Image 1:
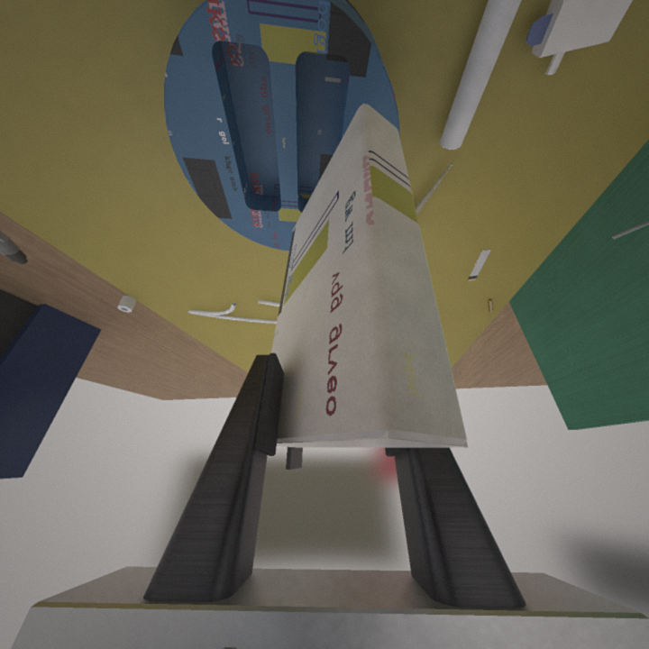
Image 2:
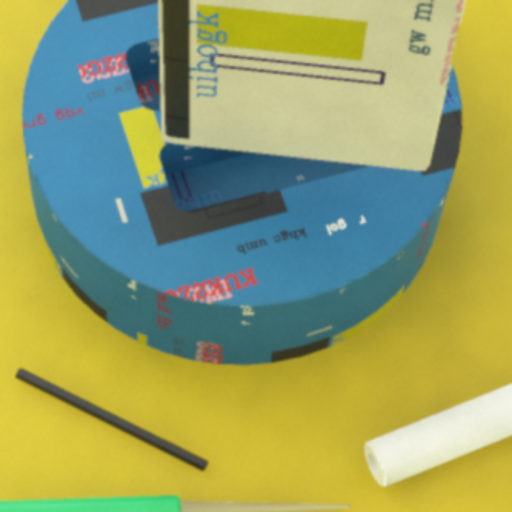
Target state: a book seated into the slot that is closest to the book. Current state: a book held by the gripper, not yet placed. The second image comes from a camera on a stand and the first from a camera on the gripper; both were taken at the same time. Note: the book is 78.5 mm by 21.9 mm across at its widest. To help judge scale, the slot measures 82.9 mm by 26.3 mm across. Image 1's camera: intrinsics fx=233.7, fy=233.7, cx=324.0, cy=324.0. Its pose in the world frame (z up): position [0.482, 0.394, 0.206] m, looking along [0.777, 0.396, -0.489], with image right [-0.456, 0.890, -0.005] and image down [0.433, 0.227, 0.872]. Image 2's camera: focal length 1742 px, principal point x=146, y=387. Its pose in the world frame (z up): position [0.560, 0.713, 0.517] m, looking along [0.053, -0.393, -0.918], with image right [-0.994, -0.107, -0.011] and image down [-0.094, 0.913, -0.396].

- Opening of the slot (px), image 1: x=318, y=154
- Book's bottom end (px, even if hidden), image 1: x=335, y=191
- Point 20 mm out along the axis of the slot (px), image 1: x=317, y=172
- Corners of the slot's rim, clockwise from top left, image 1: x=294, y=49, x=351, y=56, x=332, y=216, x=298, y=213
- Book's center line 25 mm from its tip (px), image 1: x=334, y=219
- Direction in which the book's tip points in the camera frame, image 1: [0.05, -0.87, 0.49]
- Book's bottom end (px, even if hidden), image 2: x=298, y=128
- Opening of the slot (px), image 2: x=293, y=147
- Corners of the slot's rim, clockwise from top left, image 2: x=154, y=145, x=404, y=81, x=432, y=149, x=178, y=216
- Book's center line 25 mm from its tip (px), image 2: x=303, y=77
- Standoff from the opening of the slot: 29.9 mm
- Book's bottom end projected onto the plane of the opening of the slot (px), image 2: x=291, y=179
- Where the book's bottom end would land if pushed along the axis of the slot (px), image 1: x=334, y=163
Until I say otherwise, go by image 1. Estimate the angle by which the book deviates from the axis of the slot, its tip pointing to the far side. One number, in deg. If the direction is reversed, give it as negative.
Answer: 0.3
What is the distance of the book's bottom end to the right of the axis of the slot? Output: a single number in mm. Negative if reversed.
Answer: 10.3
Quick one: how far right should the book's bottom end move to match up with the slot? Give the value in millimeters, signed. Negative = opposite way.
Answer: -10.3
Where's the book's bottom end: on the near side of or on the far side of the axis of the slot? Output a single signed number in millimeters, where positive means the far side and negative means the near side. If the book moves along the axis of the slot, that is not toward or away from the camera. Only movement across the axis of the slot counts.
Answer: 5.0
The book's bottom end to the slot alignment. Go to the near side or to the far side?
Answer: Near side
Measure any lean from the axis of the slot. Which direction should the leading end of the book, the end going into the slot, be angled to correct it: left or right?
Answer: left
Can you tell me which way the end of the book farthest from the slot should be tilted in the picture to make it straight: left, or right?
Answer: Right
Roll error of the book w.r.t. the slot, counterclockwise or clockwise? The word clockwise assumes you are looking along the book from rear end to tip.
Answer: Clockwise
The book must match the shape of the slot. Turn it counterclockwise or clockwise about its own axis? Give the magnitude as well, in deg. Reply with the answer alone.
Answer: 24.8° counterclockwise
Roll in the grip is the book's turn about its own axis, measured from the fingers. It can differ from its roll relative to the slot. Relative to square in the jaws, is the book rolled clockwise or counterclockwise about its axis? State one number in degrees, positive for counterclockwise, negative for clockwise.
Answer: -30.7
